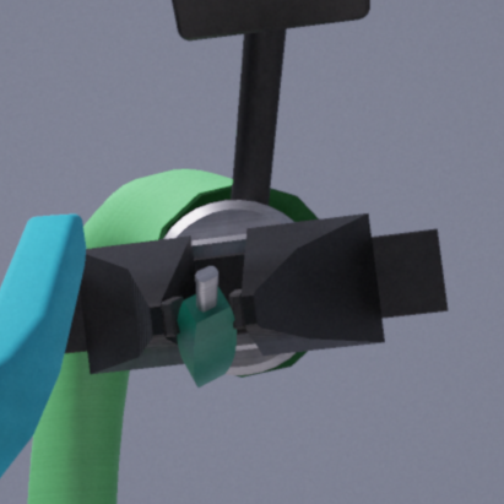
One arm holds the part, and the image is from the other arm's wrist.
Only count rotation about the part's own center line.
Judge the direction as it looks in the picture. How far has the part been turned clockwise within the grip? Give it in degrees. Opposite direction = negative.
-24.6

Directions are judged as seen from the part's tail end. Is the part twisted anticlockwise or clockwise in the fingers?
Clockwise

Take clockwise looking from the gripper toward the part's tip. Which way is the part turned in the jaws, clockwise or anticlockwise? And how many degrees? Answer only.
24.6° clockwise
